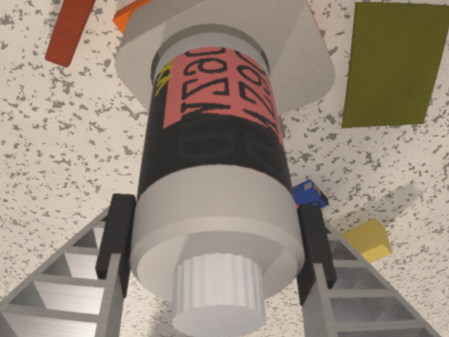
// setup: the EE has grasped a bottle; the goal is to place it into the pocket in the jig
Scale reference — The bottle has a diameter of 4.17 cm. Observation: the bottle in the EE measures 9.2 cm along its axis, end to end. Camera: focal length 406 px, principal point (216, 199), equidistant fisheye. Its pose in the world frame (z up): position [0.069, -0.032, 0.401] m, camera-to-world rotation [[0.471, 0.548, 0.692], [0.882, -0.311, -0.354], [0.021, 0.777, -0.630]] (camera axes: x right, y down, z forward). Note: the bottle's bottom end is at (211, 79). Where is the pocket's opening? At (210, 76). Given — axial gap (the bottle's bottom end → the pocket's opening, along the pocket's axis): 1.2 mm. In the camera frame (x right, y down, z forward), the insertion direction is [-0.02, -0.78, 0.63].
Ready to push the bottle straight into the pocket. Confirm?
Yes. It's lined up and straight, so guide it straight in.
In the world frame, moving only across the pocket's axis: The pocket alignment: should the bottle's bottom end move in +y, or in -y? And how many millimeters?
-y, 0.1 mm
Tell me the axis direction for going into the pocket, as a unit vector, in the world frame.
[0.00, 0.00, -1.00]
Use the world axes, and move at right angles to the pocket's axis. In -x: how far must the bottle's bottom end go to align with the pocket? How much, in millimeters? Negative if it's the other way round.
0.8
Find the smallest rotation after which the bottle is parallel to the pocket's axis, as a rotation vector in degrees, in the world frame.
[0, 0, 0]
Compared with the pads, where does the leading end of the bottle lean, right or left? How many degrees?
Left, 1.9°
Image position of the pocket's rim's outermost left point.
(150, 78)
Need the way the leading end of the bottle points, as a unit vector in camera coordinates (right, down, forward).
[-0.03, -0.77, 0.63]
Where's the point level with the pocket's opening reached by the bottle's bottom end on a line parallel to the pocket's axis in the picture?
(211, 78)
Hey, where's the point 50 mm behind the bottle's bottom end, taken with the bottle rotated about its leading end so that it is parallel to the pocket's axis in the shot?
(213, 181)
